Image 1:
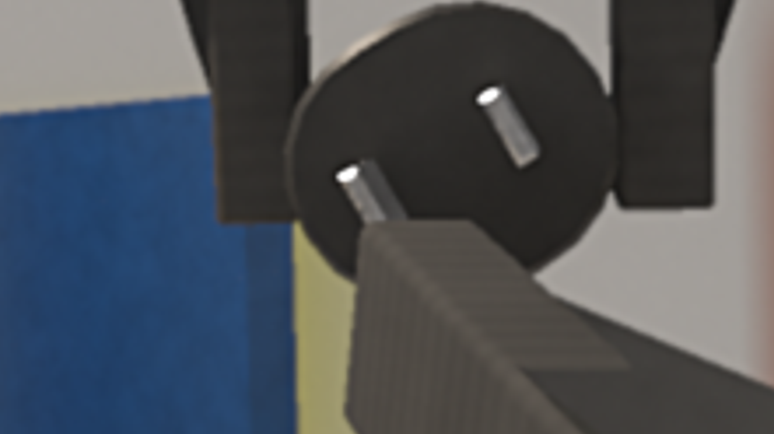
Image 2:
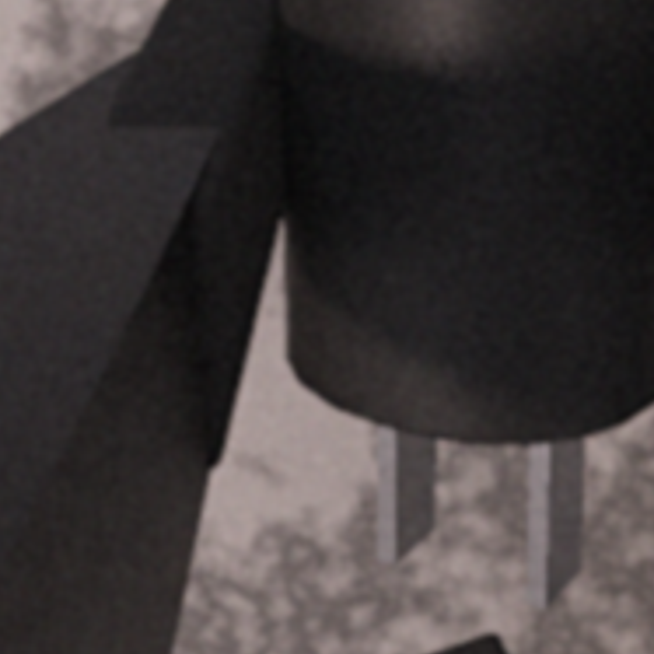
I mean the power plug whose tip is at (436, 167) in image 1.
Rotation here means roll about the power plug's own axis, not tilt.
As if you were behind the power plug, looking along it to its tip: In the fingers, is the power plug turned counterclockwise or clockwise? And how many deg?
clockwise, 28°

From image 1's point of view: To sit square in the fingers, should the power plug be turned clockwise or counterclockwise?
clockwise

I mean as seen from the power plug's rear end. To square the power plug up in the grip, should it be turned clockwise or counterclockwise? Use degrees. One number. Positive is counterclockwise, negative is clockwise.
28
